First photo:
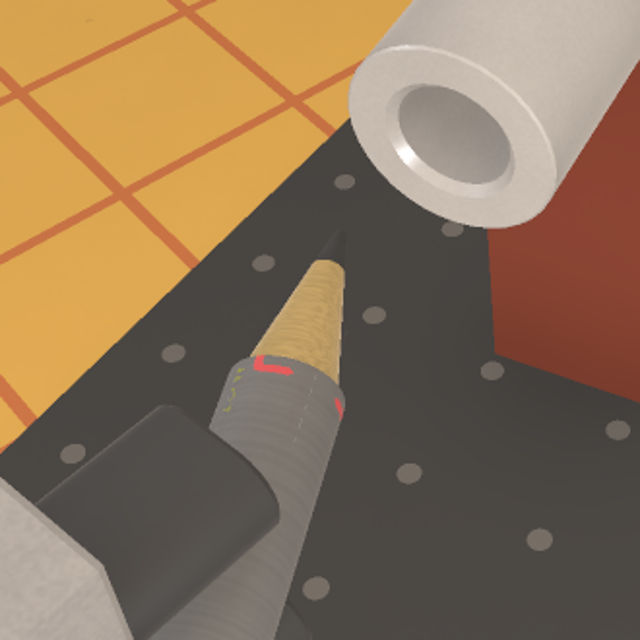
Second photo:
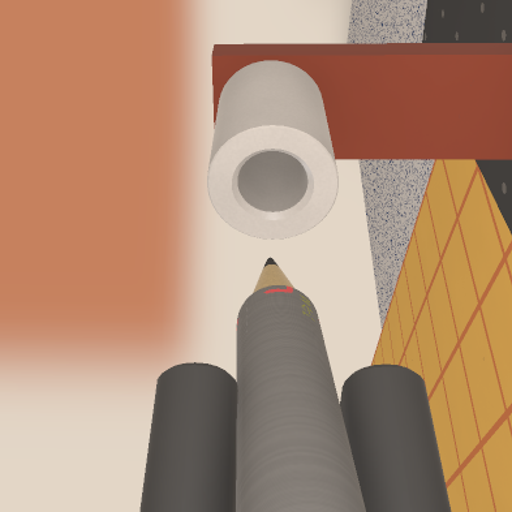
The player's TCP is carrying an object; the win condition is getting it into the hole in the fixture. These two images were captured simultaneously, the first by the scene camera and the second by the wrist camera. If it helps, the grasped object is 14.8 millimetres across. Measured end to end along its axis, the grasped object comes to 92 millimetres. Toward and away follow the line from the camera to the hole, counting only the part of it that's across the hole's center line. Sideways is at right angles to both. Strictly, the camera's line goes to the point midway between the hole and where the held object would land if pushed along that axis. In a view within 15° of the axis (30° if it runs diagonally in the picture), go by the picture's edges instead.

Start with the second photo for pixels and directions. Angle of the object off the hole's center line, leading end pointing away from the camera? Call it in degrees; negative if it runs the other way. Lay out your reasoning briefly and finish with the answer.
If it were straight, the object would be seen about 39° from end-on
It's seen about 24° from end-on
Its back end leans 39 - 24 = 15° closer to the camera, so its leading end points farther from the camera
Answer: 15
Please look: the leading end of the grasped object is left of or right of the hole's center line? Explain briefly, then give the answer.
Leading end at [270, 260], hole at [272, 185]
Gap along the axis ≈ 23.0 mm
Pushed straight in, it lands at [269, 201]
Its miss has a component of 3.8 px left
Scale that way ≈ 3.92 px/mm
Offset = 3.8 / 3.92 = 1.0 mm
Answer: Left
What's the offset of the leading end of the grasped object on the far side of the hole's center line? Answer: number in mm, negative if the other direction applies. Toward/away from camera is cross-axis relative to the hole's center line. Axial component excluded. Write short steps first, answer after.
The second photo: leading end at [270, 260], hole at [272, 185]
The first photo: leading end at [340, 233], hole at [449, 142]
Let g be the gap along the axis, d the offset away from the second photo's camera, and s the offset to the right in the second photo
s ≈ -1.0 mm
In the second photo it looks 16.4 mm out along the axis: 0.54 g + 0.84 d = 16.4
In the first photo it looks 18.6 mm out along the axis: 0.77 g + 0.32 d + 0.56 s = 18.6
Solving: g = 22.9 mm, d = 4.8 mm
Answer: 4.8
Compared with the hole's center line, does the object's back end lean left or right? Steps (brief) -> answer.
Leading end at [270, 260]
50 mm back along its center line: [288, 411]
If it were straight, that would be at [273, 485]
The difference has a component of 15.9 px right
At about 6.89 px/mm, that's 15.9 / 6.89 = 2.3 mm
Its back end leans asin(2.3 / 50) = 3° that way, so its leading end points left
Answer: Right
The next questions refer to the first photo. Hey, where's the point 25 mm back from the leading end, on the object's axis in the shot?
[290, 380]
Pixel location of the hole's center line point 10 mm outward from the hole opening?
[417, 186]
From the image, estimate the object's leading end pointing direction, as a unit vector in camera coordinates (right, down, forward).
[0.15, -0.75, 0.65]
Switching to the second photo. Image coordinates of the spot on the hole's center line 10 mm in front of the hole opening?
[273, 208]
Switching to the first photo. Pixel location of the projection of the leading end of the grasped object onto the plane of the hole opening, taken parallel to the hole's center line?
[419, 128]
